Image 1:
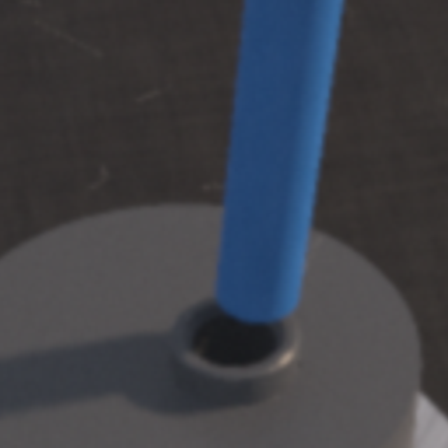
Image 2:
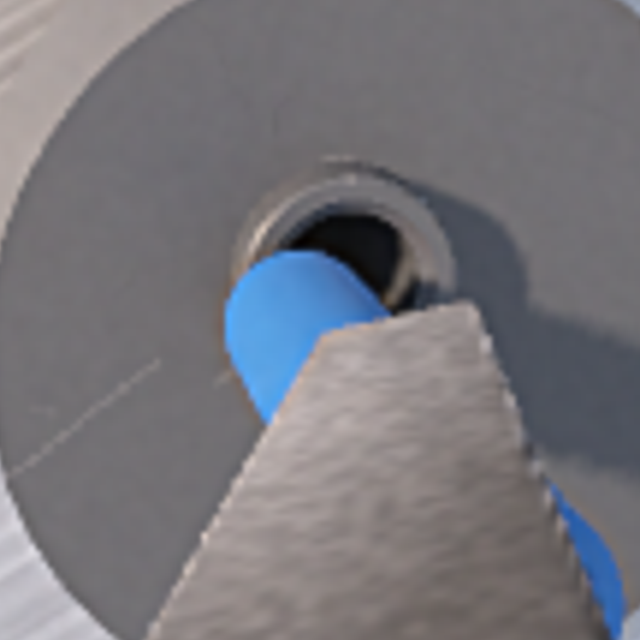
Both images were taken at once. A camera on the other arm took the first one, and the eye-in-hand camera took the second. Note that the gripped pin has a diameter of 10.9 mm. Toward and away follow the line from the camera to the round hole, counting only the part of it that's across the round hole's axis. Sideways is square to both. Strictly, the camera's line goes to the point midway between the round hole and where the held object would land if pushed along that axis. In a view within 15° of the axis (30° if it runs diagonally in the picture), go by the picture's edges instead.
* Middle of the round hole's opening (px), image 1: (234, 334)
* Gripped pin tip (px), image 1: (255, 299)
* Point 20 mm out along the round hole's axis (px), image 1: (234, 203)
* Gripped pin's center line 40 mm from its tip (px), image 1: (289, 36)
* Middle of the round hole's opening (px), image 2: (351, 286)
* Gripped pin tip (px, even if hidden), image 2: (295, 320)
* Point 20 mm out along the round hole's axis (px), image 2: (407, 373)
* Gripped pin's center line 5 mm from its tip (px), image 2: (304, 334)
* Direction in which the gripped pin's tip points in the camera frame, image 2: [-0.21, -0.07, 0.98]
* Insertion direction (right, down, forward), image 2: [-0.23, -0.18, 0.96]
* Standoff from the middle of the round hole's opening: 2 mm
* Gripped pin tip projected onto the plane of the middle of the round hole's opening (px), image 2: (290, 311)
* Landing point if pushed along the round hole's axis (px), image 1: (255, 313)

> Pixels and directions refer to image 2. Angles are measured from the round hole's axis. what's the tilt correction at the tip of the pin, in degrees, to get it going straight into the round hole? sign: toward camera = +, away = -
+6°

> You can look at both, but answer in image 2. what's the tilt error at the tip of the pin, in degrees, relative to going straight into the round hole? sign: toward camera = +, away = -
-6°

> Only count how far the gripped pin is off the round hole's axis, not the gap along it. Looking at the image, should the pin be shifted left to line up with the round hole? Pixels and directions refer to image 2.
No

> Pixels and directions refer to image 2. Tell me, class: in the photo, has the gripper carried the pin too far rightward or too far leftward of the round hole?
It has carried it too far leftward.

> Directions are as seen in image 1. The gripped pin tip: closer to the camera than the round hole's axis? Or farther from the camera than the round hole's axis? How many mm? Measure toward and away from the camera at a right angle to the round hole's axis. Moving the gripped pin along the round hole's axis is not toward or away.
Farther, 4 mm

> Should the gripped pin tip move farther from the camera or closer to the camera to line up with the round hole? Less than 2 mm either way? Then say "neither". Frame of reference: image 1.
Closer
